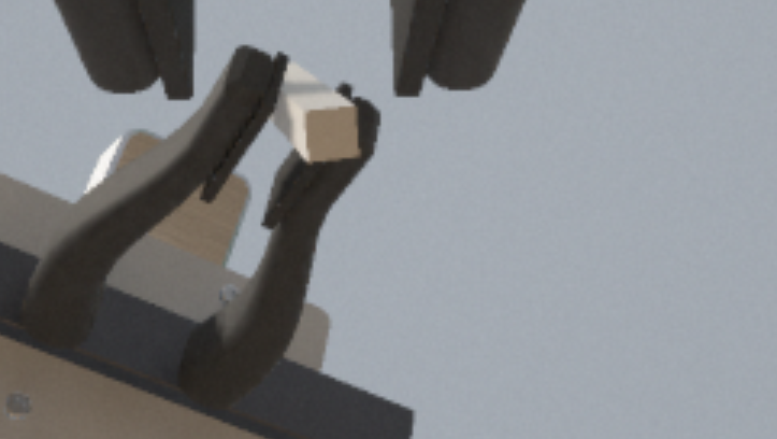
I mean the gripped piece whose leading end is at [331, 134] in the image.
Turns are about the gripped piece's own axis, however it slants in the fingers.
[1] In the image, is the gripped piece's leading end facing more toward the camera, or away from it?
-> Toward

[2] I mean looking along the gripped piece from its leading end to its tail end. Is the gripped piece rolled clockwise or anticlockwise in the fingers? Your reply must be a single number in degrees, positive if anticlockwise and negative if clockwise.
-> 31

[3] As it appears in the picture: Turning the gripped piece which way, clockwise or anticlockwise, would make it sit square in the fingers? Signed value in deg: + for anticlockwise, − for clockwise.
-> -31

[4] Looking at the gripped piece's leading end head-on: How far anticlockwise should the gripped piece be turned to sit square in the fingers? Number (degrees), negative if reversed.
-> -31
